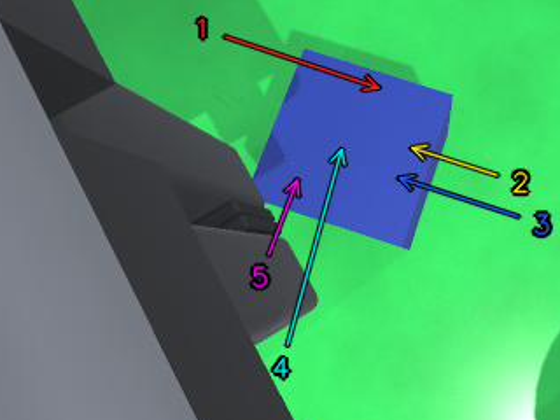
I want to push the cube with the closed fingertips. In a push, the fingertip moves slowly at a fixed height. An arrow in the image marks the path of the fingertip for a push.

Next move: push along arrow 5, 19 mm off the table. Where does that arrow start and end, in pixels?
From (268, 255) to (297, 180)

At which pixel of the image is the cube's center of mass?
(362, 160)

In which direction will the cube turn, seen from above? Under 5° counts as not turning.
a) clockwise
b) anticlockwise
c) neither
a
